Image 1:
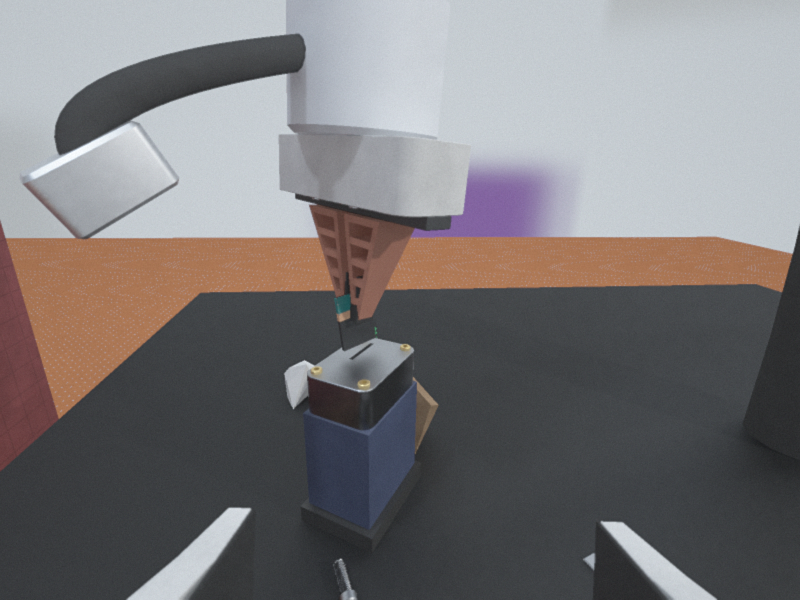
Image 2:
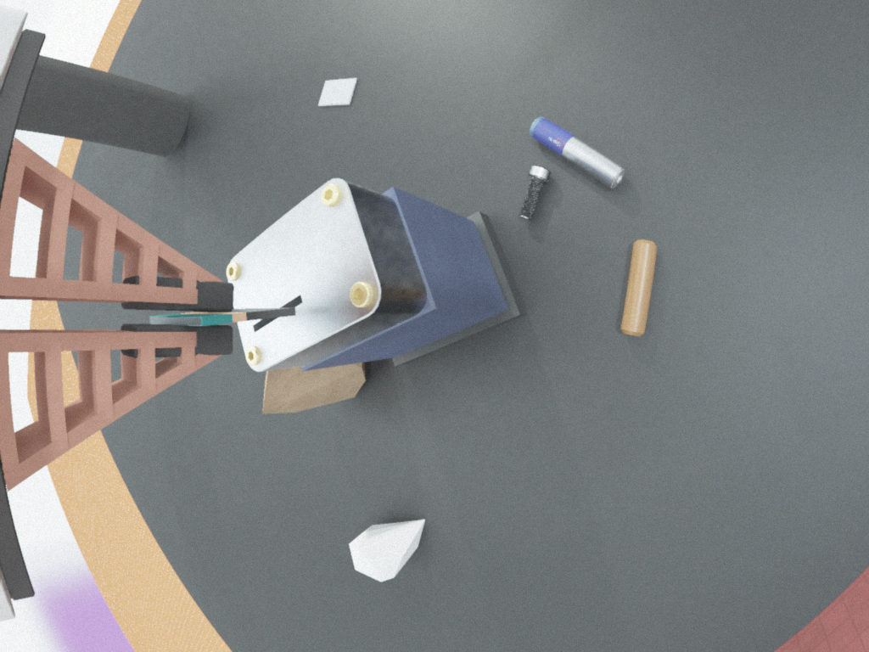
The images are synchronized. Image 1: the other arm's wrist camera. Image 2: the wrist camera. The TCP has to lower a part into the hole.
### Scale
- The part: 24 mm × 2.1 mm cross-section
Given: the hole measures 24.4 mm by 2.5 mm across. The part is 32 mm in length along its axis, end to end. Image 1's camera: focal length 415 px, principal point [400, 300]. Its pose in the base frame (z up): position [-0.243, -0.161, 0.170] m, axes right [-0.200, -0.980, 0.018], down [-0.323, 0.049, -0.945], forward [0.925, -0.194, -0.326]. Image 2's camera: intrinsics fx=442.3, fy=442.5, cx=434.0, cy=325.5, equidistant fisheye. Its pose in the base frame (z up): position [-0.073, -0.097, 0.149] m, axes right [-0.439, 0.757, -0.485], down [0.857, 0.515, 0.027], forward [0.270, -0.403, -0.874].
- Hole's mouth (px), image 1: [361, 351]
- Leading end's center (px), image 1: [360, 343]
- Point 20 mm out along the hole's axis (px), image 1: [361, 319]
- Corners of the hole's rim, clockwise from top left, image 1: [348, 358], [370, 342], [374, 343], [352, 359]
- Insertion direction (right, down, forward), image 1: [-0.02, 0.95, 0.33]
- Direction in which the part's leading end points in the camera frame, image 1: [0.09, 0.94, 0.34]
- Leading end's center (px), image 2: [265, 311]
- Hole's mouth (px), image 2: [276, 314]
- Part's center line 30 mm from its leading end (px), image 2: [179, 320]
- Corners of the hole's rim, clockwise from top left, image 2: [252, 325], [300, 294], [302, 302], [254, 332]
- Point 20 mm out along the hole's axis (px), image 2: [221, 315]
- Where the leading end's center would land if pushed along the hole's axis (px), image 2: [279, 311]
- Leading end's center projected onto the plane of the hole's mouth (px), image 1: [360, 352]

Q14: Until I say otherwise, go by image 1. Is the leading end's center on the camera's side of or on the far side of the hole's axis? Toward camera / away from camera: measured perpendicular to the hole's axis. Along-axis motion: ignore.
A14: Camera's side

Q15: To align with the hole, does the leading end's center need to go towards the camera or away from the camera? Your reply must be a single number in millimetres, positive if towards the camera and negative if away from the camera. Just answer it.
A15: -1.7

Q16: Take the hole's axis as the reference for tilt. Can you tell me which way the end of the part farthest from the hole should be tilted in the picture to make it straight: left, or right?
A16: Right

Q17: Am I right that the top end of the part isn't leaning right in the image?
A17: Yes

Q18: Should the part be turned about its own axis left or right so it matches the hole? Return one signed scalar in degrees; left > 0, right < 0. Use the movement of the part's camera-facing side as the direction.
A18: -22

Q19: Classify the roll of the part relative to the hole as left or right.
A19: Left

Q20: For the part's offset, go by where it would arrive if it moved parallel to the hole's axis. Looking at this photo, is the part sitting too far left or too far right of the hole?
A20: It's sitting too far left.
